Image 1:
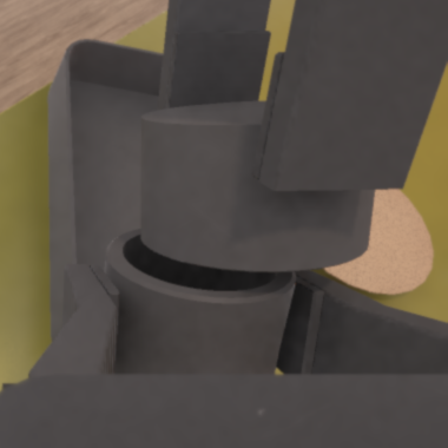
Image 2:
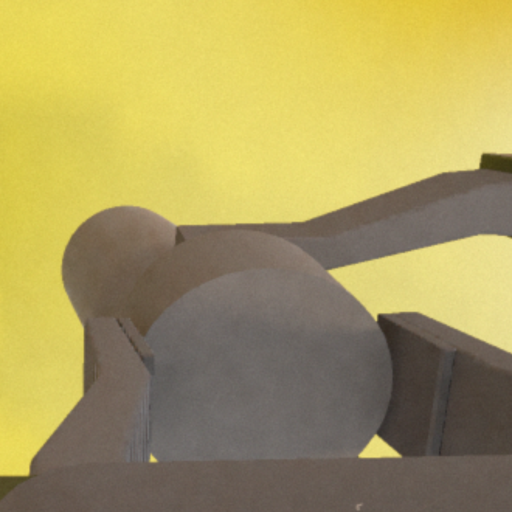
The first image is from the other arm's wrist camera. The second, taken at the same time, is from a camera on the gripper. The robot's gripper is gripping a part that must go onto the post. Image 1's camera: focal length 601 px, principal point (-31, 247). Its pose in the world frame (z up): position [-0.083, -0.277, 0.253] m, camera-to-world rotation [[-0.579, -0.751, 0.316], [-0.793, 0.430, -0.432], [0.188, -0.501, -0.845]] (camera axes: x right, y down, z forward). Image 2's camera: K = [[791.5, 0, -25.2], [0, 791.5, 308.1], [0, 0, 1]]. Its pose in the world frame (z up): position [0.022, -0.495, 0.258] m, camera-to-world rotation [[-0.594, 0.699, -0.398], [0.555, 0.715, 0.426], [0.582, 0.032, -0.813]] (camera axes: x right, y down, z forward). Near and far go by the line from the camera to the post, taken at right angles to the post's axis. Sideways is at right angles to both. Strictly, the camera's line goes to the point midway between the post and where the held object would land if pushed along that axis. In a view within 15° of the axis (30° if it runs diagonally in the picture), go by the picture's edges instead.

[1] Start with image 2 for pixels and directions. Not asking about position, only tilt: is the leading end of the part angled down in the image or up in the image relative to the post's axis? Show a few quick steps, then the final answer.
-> Leading end at (227, 333)
20 mm back along its center line: (248, 371)
If it were straight, that would be at (260, 364)
The difference has a component of 7.7 px down in the image
At about 4.93 px/mm, that's 7.7 / 4.93 = 1.6 mm
Its tail end leans asin(1.6 / 20) = 5° that way, so its leading end points up in the image
Answer: Up

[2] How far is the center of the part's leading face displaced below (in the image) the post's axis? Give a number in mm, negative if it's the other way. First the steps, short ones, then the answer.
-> Leading end at (227, 333), post at (217, 372)
Gap along the axis ≈ 4.8 mm
Pushed straight on, it lands at (221, 327)
Its miss has a component of 44.9 px up in the image
Scale that way ≈ 4.25 px/mm
Offset = 44.9 / 4.25 = 10.6 mm
Answer: -10.6

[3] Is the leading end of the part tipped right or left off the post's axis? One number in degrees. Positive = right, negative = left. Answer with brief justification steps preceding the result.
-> Leading end at (227, 333)
20 mm back along its center line: (248, 371)
If it were straight, that would be at (260, 364)
The difference has a component of 11.6 px left
At about 5.17 px/mm, that's 11.6 / 5.17 = 2.2 mm
Its tail end leans asin(2.2 / 20) = 6° that way, so its leading end points right
Answer: 6

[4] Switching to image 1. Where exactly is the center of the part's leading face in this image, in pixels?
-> (246, 237)

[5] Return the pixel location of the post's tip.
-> (197, 257)

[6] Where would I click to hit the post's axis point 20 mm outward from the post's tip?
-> (211, 173)

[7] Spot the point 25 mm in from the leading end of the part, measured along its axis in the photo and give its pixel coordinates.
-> (253, 126)

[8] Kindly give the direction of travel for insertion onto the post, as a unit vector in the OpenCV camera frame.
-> [0.00, 0.92, 0.40]

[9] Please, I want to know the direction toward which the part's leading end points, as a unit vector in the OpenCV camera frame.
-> [0.08, 0.95, 0.29]

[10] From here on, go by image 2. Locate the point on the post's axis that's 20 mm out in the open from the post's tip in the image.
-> (247, 405)

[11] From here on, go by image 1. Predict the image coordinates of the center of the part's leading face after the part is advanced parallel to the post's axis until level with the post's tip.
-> (242, 256)

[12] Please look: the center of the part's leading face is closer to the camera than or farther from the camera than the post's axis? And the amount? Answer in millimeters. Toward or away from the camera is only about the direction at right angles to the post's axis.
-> Farther, 4.6 mm

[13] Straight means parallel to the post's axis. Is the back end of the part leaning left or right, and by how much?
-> Left, 7°

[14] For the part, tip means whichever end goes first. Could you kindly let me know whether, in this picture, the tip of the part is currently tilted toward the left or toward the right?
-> The tip is tilted toward the right.
